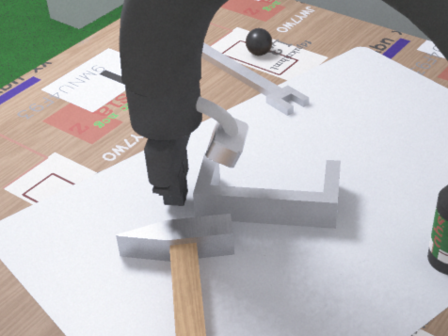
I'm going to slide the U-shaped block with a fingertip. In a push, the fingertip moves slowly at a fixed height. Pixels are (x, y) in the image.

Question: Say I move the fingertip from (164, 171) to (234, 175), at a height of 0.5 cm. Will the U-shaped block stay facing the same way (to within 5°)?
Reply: No
